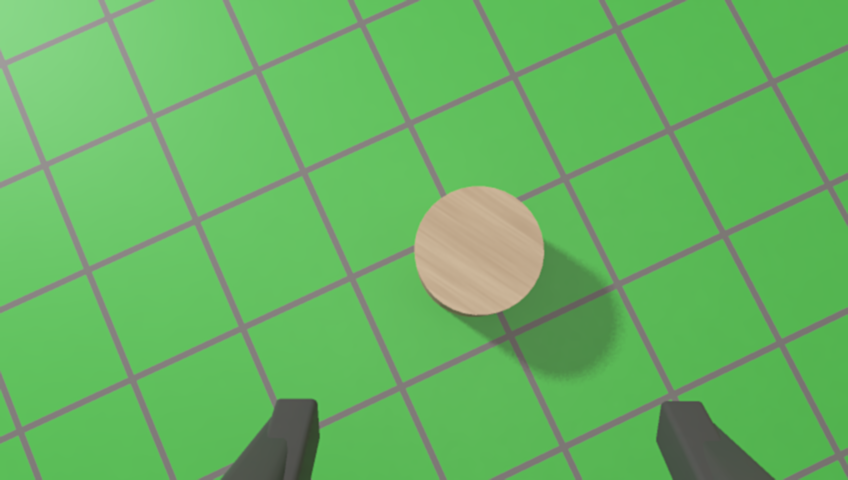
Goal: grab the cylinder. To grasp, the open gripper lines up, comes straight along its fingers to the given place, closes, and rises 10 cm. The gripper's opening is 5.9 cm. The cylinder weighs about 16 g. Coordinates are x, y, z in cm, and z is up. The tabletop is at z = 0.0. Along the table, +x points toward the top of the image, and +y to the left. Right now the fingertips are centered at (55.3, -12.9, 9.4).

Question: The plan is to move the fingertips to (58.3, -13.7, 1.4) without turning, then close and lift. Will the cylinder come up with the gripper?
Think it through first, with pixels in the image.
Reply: Open fingertips: (391, 278) and (598, 279)
Their height above the table: 1.4 cm
Way in: clear.
The fingers overlap it by 1.8 cm from their tips.
Width at the pads: 3.3 cm
Once gripped, the pads press on it about 15° from head-on.
Weight: about 16 g
Center of mass: (475, 255)
The pads can hold that.
Answer: Yes.

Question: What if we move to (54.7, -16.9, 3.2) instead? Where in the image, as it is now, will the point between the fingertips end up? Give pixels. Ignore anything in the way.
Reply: (628, 414)

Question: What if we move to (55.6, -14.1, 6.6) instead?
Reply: (533, 388)

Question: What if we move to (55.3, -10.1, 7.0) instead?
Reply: (341, 406)

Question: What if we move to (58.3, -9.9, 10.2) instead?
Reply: (312, 241)

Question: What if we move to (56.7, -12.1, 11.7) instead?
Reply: (442, 336)

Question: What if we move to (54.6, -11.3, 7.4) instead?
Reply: (398, 441)
